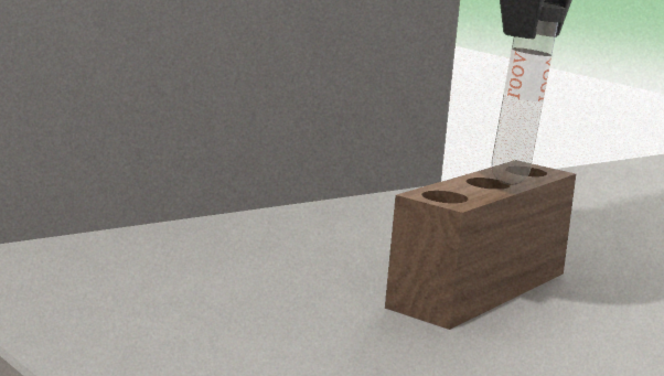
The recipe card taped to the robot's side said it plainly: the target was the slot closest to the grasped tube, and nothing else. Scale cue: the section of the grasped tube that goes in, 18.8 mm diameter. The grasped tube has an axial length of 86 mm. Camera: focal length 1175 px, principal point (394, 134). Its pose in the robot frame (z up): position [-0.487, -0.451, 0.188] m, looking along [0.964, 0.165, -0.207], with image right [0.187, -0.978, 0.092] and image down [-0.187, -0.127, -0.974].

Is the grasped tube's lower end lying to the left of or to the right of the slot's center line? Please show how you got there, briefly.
Lower end at (507, 183), slot at (488, 183)
Gap along the axis ≈ 2.3 mm
Pushed straight in, it lands at (507, 188)
Its miss has a component of 19.6 px right
Scale that way ≈ 2.12 px/mm
Offset = 19.6 / 2.12 = 9.2 mm
So: right

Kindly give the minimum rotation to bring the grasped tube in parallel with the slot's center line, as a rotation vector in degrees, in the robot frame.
[-4, -1, 0]

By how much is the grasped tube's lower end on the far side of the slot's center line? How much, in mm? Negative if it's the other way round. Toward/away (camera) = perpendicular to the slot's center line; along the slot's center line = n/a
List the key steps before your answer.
Lower end at (507, 183), slot at (488, 183)
Gap along the axis ≈ 2.3 mm
Pushed straight in, it lands at (507, 188)
Its miss has a component of 3.1 px to the near side
Scale that way ≈ 0.51 px/mm
Offset = 3.1 / 0.51 = 6.1 mm
So: -6.1

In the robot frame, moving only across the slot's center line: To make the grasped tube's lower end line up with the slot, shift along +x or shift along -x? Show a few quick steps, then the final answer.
Move right ≈ -9.2 mm, along [0.08, -1.00, 0.00]
Move to the far side ≈ 6.1 mm, along [1.00, 0.08, 0.00]
x: -9.2 × 0.08 + 6.1 × 1.0 = 5.4 mm
So: +x

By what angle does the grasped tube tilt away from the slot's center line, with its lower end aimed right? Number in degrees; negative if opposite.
-4

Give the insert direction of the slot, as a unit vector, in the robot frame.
[0.00, 0.00, -1.00]

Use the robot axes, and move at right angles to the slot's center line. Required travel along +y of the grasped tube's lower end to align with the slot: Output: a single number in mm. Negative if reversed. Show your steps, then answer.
Move right ≈ -9.2 mm, along [0.08, -1.00, 0.00]
Move to the far side ≈ 6.1 mm, along [1.00, 0.08, 0.00]
y: -9.2 × -1.0 + 6.1 × 0.08 = 9.7 mm
So: 9.7
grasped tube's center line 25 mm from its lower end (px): (517, 132)
